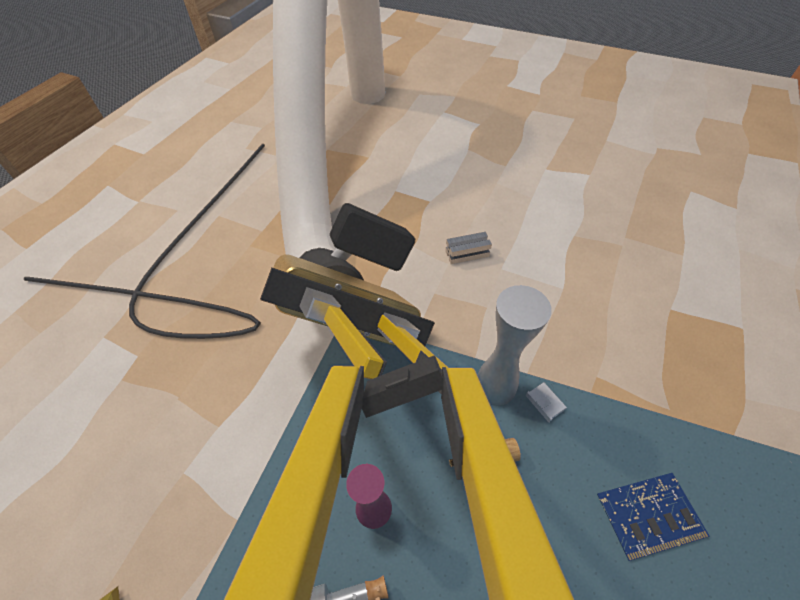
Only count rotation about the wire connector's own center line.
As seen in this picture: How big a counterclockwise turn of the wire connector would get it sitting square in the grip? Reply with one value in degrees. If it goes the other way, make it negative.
-23

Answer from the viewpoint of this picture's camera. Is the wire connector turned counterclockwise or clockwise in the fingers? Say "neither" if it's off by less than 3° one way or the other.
Counterclockwise
